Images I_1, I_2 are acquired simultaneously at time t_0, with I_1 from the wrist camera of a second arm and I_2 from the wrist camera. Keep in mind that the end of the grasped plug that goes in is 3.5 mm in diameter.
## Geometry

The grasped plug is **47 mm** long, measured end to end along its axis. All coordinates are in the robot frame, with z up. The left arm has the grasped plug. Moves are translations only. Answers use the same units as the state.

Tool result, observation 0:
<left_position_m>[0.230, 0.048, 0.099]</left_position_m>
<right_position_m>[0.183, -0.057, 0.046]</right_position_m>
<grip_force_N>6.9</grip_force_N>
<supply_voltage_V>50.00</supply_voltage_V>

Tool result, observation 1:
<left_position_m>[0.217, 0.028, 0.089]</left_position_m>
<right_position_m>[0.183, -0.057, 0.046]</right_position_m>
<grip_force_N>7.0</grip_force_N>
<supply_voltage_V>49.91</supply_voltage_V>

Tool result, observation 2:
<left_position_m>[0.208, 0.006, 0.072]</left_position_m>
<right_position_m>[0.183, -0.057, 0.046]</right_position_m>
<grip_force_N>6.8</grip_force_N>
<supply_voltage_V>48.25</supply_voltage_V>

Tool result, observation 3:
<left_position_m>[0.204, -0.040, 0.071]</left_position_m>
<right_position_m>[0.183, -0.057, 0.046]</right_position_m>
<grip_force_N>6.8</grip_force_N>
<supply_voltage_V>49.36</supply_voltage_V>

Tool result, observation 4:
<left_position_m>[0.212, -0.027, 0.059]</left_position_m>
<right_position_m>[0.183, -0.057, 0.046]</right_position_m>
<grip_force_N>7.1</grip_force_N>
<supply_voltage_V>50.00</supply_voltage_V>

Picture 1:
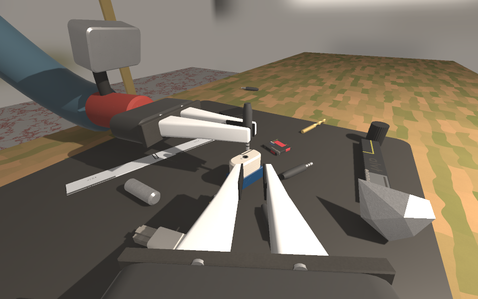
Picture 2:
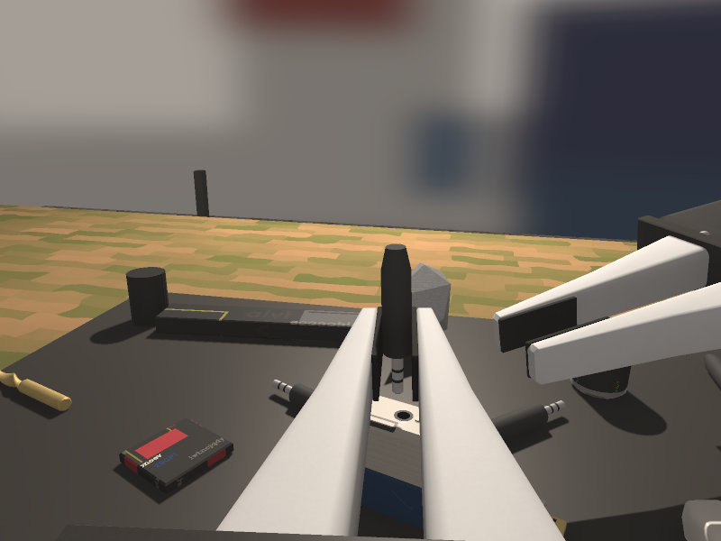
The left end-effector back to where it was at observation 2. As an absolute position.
[0.208, 0.006, 0.072]
